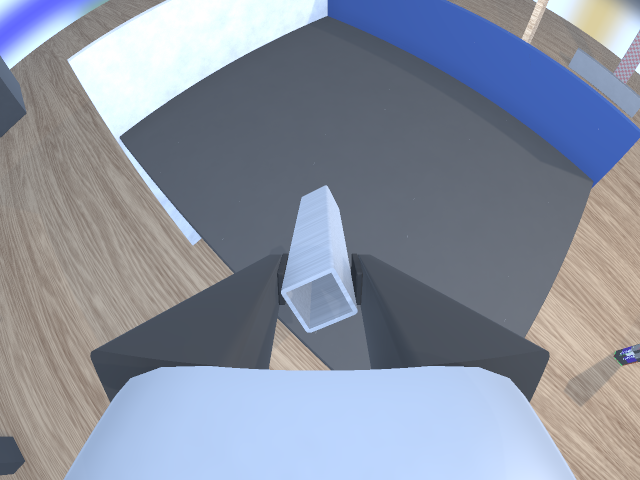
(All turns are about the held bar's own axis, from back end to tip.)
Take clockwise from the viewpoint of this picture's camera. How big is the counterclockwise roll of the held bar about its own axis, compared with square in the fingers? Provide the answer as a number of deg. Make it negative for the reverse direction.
27
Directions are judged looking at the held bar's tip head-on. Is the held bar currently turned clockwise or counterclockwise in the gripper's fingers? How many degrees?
Clockwise, 27 deg
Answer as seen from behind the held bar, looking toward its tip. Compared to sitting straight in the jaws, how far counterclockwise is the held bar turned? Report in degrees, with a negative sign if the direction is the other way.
27
